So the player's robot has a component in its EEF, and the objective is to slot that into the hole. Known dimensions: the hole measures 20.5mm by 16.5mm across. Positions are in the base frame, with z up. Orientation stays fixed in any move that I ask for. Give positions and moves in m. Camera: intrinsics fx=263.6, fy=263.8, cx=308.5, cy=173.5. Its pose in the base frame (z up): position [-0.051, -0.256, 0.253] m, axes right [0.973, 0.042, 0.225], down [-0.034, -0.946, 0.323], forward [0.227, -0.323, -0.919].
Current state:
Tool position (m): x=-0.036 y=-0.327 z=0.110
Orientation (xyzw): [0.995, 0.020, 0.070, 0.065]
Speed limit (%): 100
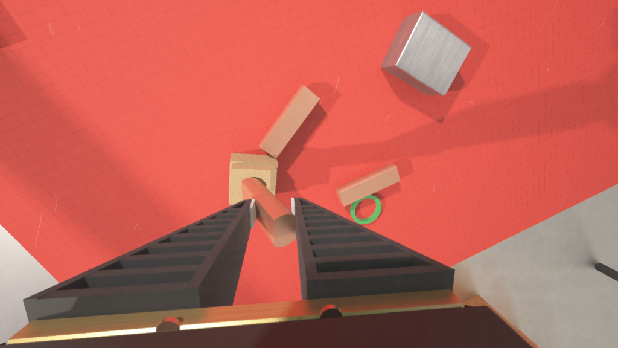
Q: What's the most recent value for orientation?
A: [0.995, 0.020, 0.070, 0.065]
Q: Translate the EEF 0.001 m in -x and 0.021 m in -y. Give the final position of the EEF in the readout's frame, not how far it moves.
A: x=-0.037 y=-0.348 z=0.110
